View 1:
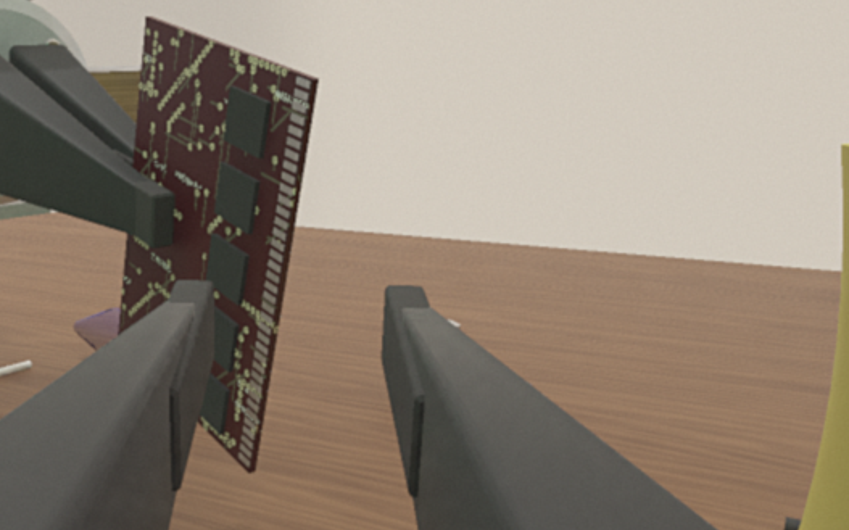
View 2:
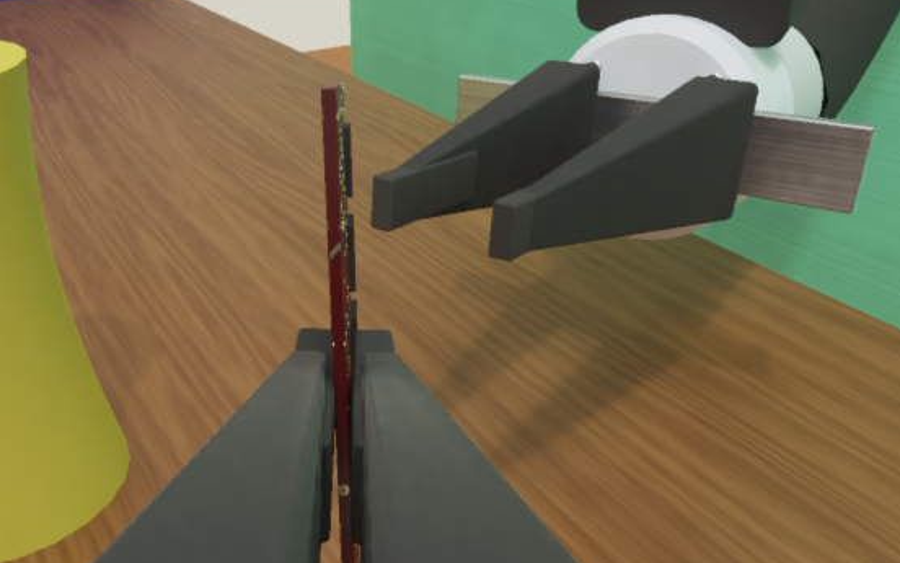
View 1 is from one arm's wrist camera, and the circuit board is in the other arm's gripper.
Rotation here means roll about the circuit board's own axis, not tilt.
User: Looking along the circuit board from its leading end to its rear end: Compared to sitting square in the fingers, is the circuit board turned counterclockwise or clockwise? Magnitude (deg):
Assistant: Clockwise, 3°
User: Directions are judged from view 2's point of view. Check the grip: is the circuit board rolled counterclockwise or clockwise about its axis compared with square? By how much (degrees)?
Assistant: Counterclockwise, 3°
